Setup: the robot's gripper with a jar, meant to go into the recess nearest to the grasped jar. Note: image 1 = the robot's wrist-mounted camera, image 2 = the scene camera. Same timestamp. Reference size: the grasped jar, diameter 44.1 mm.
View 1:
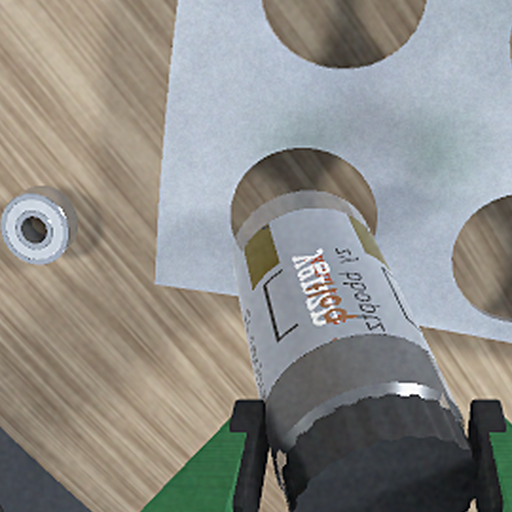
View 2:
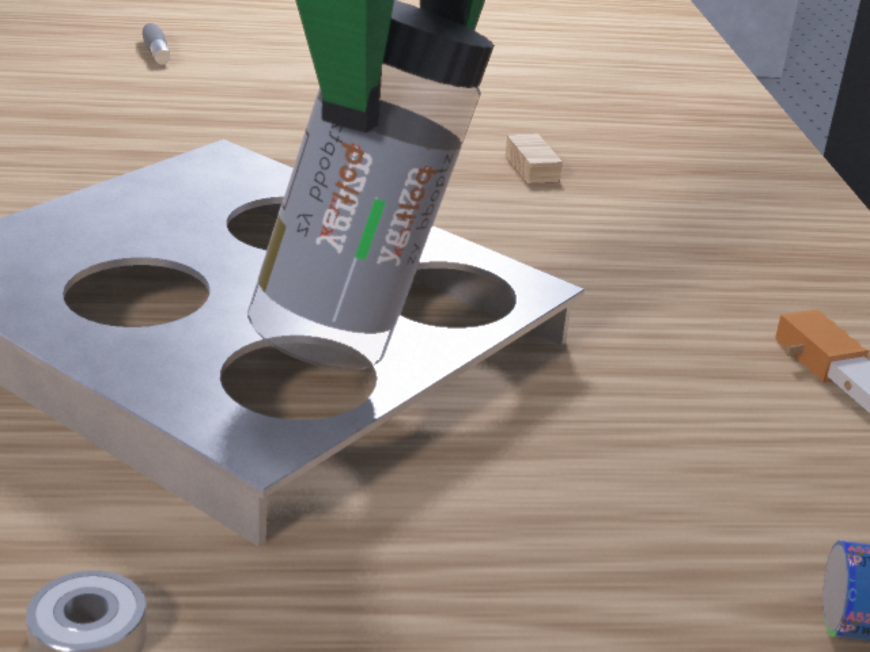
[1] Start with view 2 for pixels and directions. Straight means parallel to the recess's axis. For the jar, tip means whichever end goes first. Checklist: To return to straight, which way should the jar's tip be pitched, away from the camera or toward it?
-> The tip should be pitched 8° away from the camera.
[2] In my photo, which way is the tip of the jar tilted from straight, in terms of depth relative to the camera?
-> Toward the camera
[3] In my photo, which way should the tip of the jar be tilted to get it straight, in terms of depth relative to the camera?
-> Away from the camera
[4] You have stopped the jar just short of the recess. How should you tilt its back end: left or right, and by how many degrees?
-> Left, 16°
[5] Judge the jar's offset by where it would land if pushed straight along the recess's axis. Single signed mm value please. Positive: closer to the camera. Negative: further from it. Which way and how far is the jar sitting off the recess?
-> 2.2
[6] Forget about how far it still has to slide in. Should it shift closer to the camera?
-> No
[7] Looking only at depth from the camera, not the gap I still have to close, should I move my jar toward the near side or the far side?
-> Toward the far side.
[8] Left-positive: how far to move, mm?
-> 4.5 mm
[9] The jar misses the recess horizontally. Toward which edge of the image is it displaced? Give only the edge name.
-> right
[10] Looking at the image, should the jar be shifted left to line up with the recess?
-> Yes
